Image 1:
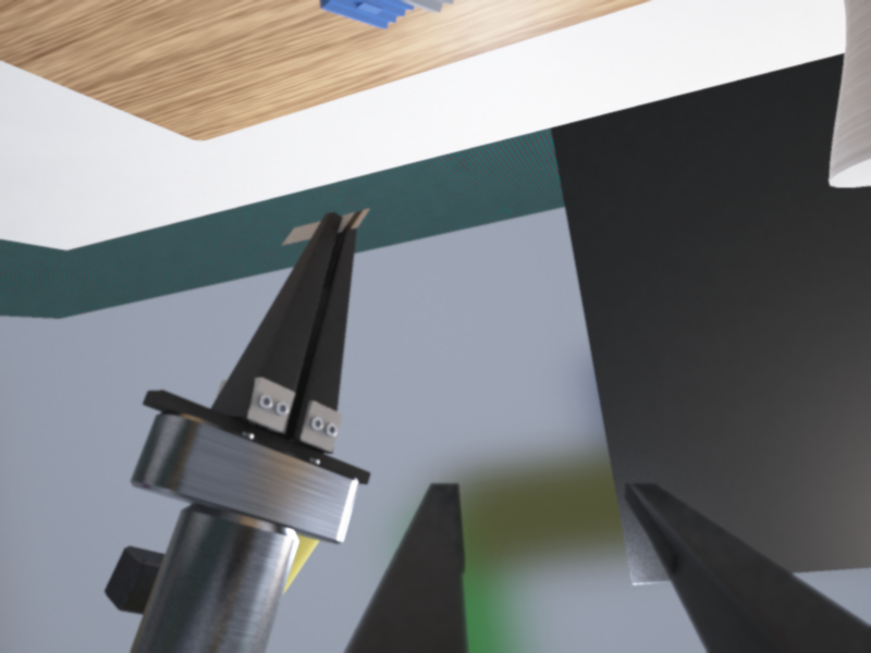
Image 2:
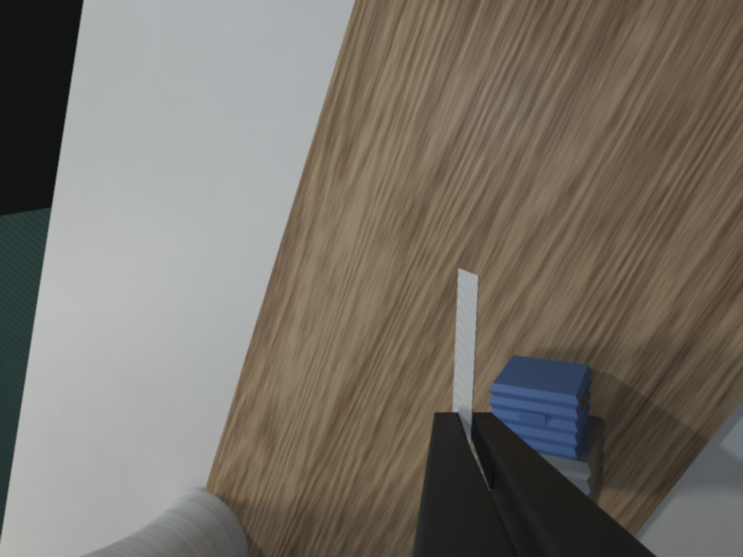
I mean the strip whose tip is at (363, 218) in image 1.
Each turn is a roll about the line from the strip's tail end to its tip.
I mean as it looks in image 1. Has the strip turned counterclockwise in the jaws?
No

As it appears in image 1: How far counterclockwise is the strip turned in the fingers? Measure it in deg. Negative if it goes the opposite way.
-16
